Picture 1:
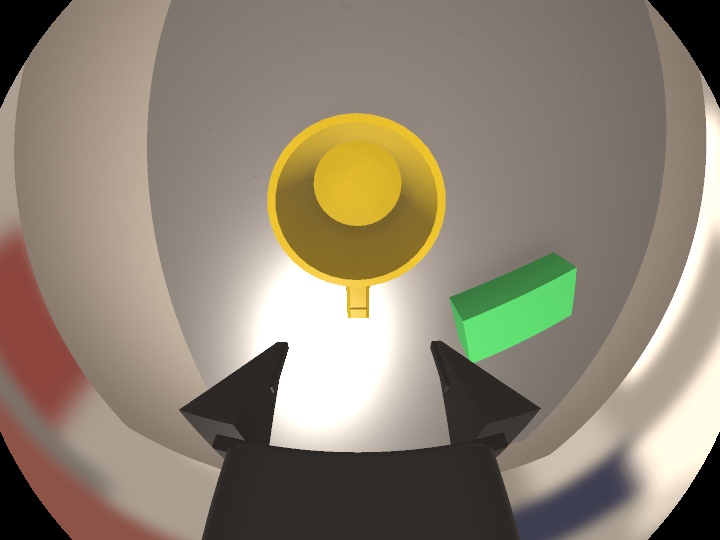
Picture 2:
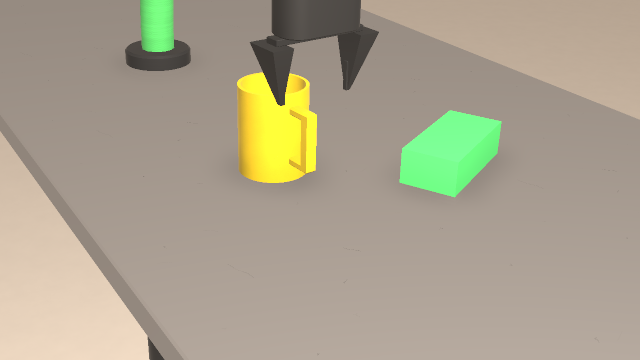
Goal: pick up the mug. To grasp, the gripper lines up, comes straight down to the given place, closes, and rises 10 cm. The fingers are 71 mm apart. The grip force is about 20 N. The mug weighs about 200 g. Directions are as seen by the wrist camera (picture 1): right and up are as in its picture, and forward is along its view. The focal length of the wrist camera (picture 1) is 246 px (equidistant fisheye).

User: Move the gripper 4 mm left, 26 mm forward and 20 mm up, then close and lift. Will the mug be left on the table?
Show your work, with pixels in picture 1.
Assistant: Open fingertips: (292, 299) and (412, 299)
Their height above the table: 66 mm
Way in: clear.
The fingers overlap it by 14 mm from their tips.
Width at the pads: 11 mm
Once gripped, the pads press on it head-on.
Weight: about 200 g
Center of mass: (357, 200), 52 mm horizontally from the middle of where it's gripped
The pads can hold that.
Answer: No
